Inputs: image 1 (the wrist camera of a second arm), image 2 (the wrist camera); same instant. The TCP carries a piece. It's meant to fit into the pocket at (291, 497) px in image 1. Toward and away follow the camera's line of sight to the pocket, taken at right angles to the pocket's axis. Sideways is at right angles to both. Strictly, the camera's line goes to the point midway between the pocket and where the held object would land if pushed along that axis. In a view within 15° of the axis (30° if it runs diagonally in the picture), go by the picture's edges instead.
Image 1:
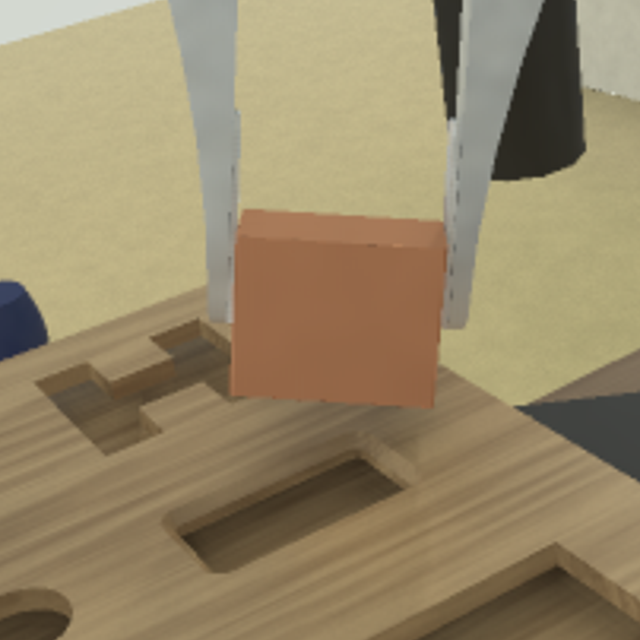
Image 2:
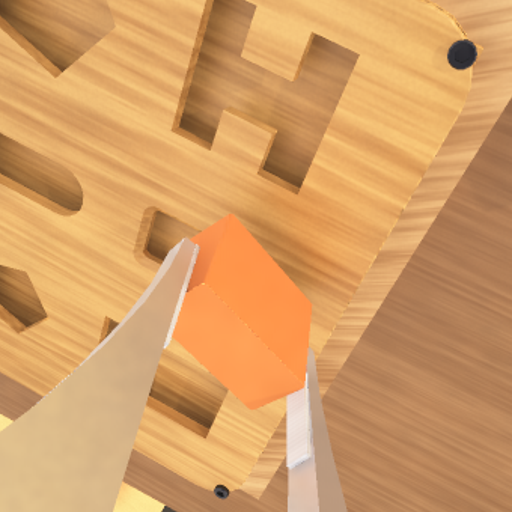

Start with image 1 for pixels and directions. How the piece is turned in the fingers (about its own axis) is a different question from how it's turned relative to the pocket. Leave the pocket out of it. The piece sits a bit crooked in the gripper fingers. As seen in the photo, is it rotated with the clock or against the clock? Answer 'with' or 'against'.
with

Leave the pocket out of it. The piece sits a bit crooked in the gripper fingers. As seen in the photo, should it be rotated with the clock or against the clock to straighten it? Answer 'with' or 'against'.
against

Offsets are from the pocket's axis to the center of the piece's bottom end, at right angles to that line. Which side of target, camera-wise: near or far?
Far.

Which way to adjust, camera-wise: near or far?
Near.

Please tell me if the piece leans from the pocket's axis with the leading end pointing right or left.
left

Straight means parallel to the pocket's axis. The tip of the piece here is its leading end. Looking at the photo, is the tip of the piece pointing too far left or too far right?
It's pointing too far left.

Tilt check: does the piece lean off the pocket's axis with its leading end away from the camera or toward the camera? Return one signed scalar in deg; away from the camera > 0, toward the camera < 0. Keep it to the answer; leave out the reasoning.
-5

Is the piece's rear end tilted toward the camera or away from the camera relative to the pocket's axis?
away

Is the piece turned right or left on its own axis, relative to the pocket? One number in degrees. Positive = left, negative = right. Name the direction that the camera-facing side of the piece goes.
32

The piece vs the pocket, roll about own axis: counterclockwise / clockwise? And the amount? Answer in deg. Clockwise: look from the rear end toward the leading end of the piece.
clockwise, 32°
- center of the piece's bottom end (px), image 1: [332, 383]
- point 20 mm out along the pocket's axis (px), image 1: [271, 386]
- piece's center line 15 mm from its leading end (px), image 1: [337, 298]
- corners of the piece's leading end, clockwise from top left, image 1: [236, 359], [430, 371], [434, 408], [228, 395]
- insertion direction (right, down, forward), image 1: [0.14, 0.90, 0.41]
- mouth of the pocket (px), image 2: [197, 263]
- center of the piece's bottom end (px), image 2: [250, 274]
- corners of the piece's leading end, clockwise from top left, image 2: [184, 242], [231, 212], [313, 305], [267, 329]
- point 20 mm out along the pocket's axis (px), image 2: [161, 301]
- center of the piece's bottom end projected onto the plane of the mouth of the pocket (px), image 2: [263, 258]
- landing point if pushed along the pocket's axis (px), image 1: [339, 430]

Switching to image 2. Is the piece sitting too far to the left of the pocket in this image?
No

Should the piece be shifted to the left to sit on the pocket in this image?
Yes
